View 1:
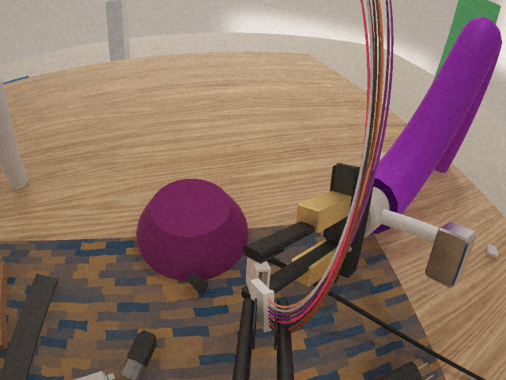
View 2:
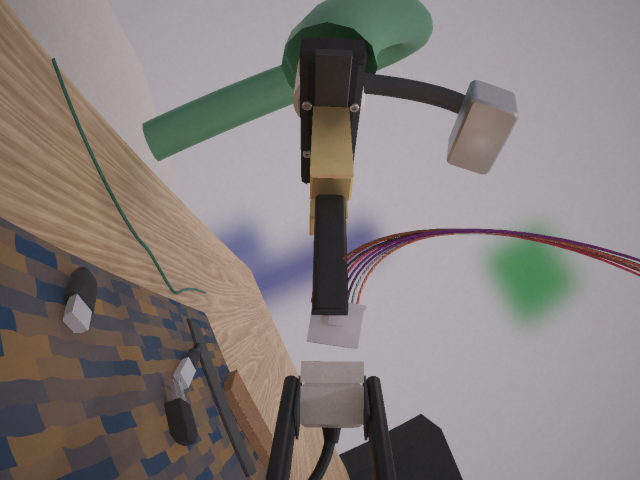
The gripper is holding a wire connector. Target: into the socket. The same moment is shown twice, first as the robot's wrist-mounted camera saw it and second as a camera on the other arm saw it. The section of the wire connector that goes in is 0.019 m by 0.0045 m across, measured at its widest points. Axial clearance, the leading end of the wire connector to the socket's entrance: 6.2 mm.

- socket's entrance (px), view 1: [261, 287]
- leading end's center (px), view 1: [254, 296]
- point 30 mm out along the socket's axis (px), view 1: [278, 327]
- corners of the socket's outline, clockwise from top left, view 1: [258, 272], [268, 271], [265, 301], [256, 302]
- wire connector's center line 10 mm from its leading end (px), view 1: [263, 305]
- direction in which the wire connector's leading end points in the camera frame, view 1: [-0.37, -0.13, 0.92]
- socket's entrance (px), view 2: [332, 361]
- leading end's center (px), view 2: [331, 344]
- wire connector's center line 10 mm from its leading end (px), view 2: [336, 318]
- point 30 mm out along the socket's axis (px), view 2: [333, 280]
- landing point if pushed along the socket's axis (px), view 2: [331, 361]
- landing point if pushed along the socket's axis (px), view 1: [252, 288]

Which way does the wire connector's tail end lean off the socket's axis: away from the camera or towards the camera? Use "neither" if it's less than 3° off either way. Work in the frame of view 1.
towards

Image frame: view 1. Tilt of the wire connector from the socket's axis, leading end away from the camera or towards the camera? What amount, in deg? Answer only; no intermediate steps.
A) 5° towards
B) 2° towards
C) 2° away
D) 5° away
D

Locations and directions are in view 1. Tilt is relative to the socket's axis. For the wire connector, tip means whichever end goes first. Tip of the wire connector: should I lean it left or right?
Right.

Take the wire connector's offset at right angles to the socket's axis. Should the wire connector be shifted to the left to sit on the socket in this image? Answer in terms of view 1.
No

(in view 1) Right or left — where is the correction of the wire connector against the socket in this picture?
Right

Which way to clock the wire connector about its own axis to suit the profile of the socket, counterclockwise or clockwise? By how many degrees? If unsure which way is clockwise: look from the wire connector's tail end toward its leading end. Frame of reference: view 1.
3° clockwise

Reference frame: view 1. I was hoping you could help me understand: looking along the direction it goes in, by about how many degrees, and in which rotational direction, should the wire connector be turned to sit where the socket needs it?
3° clockwise

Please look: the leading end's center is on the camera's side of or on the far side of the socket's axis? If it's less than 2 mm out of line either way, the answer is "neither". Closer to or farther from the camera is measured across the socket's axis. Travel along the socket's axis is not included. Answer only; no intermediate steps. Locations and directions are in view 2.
far side

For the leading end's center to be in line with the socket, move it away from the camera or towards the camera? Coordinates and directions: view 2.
towards
